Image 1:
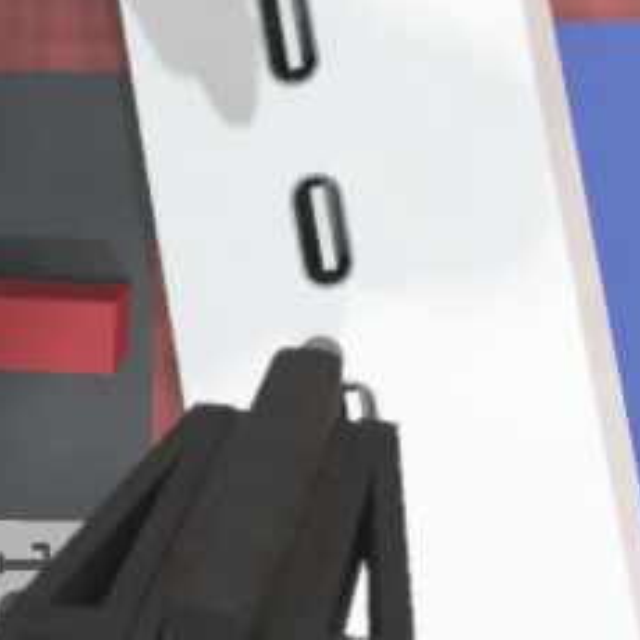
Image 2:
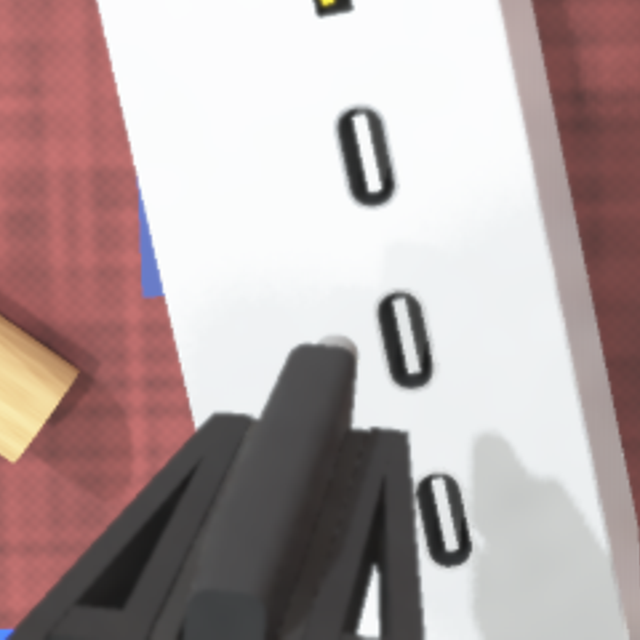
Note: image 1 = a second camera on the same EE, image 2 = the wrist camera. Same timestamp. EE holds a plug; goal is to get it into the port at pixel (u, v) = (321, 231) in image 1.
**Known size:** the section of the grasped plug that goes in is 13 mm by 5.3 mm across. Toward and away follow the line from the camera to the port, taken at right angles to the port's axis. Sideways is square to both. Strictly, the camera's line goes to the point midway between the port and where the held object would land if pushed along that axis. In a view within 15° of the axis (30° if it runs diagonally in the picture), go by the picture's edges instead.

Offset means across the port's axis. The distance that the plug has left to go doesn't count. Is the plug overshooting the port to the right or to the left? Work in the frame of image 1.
right
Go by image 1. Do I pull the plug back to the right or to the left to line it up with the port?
left
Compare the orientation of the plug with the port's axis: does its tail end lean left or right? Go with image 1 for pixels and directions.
right
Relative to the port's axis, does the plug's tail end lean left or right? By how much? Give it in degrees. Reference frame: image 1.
right, 2°
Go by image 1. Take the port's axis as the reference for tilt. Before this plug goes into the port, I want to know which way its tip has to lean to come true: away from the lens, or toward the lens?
Away from the lens
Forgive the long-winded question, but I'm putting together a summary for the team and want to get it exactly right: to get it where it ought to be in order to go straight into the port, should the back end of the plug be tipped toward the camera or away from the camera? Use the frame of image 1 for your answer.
Toward
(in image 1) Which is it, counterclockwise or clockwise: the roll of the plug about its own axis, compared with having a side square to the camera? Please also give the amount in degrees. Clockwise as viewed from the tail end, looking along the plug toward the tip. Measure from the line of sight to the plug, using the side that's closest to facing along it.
counterclockwise, 15°
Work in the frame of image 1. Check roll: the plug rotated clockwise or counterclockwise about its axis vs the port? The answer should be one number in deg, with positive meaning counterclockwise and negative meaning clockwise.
-16
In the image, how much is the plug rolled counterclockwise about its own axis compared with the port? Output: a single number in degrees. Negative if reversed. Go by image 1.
-16
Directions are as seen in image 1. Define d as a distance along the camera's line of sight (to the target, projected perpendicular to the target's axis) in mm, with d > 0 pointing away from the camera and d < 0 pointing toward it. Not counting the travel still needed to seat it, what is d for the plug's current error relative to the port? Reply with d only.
5.3
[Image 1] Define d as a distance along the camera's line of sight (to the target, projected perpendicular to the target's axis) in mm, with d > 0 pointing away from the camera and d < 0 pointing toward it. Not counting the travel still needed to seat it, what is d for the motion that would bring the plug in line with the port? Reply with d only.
-5.3
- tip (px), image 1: (318, 392)
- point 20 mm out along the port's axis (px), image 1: (276, 311)
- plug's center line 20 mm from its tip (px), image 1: (265, 534)
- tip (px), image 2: (332, 388)
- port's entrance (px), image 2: (405, 340)
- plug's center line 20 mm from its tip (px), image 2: (282, 522)
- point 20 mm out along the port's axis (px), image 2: (377, 454)
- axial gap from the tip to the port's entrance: 20.4 mm
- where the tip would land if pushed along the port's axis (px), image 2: (368, 280)
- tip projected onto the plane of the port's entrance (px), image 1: (359, 298)
